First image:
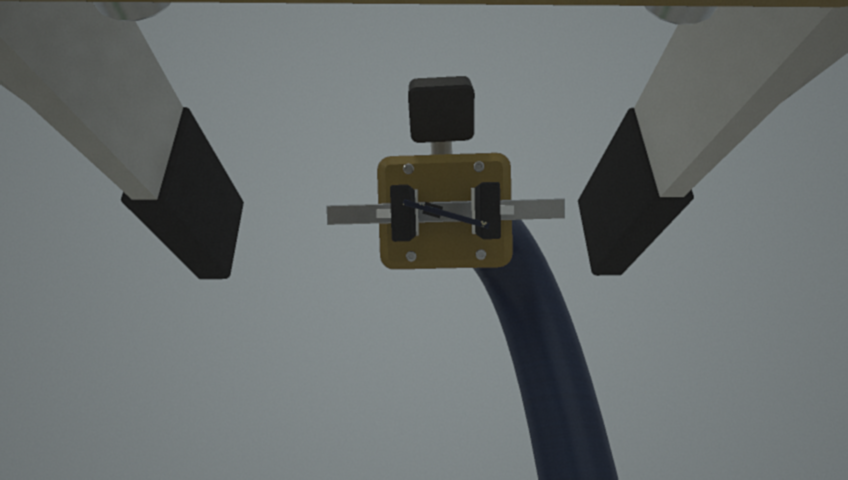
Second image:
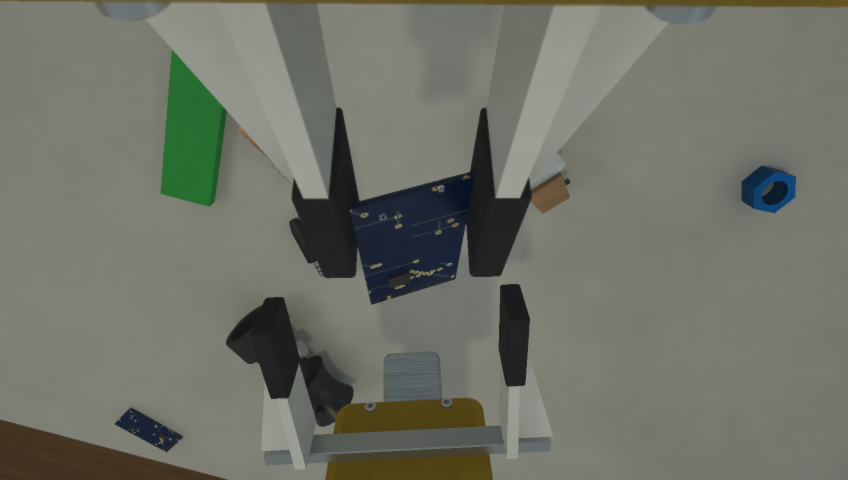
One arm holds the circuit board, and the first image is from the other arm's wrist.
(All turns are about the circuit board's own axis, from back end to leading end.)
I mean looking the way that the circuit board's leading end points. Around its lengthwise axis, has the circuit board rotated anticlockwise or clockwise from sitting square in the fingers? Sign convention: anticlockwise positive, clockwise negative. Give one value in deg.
17
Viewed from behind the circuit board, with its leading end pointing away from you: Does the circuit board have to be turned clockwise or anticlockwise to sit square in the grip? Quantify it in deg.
Clockwise, 17°
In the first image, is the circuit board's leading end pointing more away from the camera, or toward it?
Toward
